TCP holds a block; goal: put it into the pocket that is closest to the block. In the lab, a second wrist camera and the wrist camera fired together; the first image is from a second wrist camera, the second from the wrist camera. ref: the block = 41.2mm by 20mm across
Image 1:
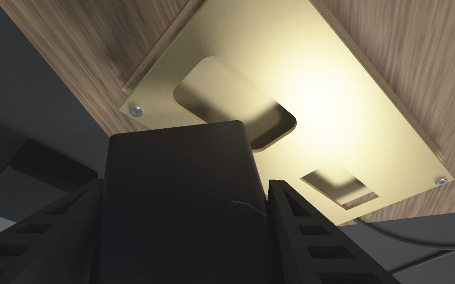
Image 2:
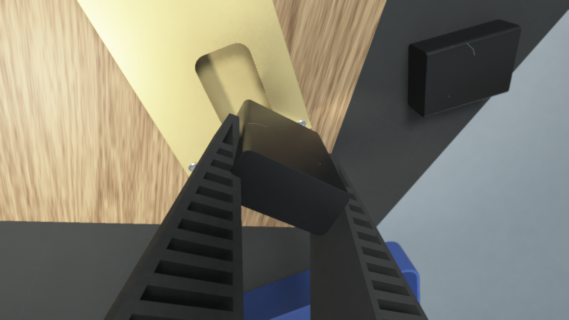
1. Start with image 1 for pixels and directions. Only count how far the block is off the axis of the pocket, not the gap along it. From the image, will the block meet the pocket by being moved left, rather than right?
No

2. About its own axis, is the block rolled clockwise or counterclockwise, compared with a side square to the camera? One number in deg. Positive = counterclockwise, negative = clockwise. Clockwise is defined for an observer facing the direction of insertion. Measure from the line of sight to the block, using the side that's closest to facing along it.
+3

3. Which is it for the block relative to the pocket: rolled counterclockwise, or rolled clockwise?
Counterclockwise

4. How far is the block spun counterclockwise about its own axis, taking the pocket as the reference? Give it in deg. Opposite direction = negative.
+42

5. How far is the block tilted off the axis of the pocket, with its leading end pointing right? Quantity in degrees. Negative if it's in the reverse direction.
-10

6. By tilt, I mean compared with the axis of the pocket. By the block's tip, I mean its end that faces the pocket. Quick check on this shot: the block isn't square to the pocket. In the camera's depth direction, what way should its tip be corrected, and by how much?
Away from the camera, 2°

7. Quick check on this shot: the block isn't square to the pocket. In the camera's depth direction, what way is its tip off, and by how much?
Toward the camera, 2°

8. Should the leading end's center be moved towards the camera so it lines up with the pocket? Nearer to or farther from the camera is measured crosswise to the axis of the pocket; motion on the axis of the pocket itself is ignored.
No

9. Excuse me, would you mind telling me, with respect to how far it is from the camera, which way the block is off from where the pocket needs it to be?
Too near the camera

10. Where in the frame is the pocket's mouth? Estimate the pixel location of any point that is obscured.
(237, 112)

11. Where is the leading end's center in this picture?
(181, 147)

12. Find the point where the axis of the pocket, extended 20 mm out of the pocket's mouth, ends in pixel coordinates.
(238, 149)

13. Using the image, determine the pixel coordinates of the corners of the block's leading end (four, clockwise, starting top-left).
(106, 134), (244, 118), (241, 157), (125, 173)

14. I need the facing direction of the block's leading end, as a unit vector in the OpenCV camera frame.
[-0.17, -0.75, 0.64]

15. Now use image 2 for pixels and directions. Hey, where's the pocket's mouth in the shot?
(237, 95)

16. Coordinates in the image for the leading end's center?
(275, 134)

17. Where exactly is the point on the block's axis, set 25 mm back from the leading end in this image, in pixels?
(279, 156)

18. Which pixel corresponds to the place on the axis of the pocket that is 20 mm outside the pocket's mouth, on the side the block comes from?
(242, 112)

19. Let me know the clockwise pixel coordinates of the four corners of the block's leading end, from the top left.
(245, 97), (321, 134), (301, 167), (227, 133)

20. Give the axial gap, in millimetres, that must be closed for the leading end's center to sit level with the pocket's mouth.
22.3 mm

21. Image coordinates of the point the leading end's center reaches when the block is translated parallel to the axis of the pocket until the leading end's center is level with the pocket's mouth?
(266, 114)

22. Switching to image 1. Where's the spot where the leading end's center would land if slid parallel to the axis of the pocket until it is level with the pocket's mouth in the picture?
(188, 105)

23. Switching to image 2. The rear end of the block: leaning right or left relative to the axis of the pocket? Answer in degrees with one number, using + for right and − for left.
-5

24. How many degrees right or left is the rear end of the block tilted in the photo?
5° left.

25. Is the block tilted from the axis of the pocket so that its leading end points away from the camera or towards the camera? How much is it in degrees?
9° away
